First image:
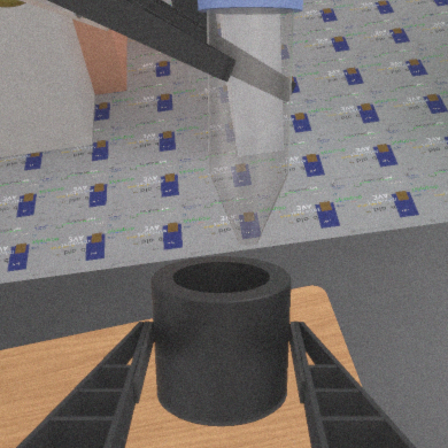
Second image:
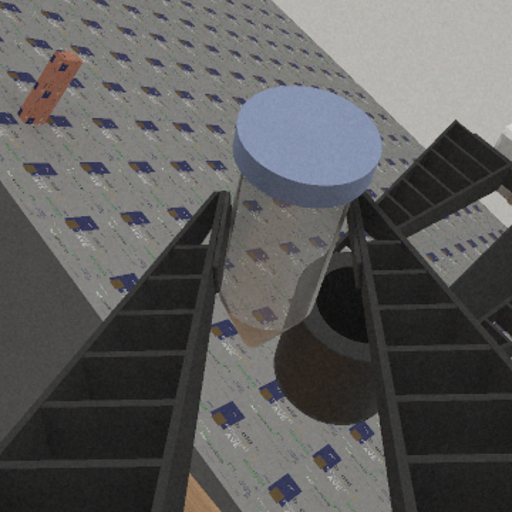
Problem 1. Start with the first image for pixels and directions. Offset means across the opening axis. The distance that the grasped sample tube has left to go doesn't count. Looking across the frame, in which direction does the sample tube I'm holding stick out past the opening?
To the right.

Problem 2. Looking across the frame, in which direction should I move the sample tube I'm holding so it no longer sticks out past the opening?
To the left.

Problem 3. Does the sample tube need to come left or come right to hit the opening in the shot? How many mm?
Left, 9 mm

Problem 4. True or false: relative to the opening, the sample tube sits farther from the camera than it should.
True

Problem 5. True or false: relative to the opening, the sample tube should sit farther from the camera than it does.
False
